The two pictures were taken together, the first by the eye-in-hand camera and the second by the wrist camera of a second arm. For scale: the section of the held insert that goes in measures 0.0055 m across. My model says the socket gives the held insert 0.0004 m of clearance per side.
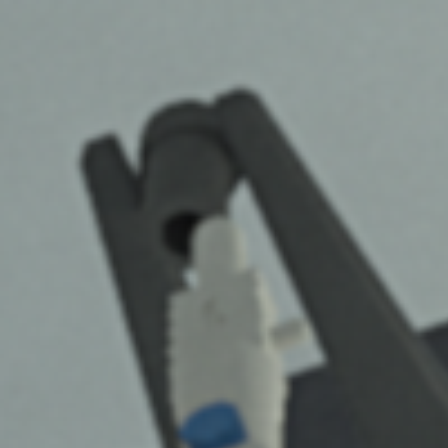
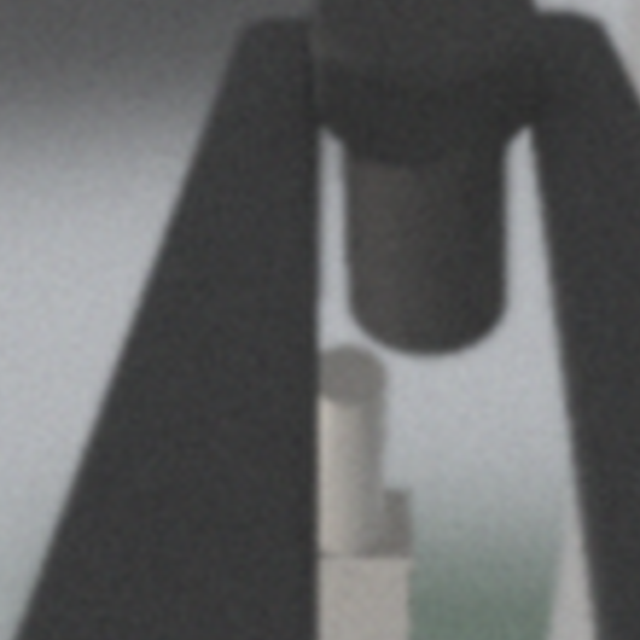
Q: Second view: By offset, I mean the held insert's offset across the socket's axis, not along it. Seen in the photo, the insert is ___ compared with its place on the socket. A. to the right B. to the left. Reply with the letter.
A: B
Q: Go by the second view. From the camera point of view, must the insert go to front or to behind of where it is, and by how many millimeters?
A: To front, 3 mm
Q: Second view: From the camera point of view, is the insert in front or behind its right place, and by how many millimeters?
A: Behind, 3 mm
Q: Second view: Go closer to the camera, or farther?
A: Closer.
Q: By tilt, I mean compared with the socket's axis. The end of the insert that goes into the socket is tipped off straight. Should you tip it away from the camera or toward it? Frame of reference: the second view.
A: away
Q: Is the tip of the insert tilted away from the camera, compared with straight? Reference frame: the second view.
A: No
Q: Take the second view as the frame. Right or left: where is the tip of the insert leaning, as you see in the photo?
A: right
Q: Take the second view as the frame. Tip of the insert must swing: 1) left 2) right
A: 1
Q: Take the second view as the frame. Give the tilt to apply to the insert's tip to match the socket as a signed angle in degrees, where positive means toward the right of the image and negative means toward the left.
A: -2.7°
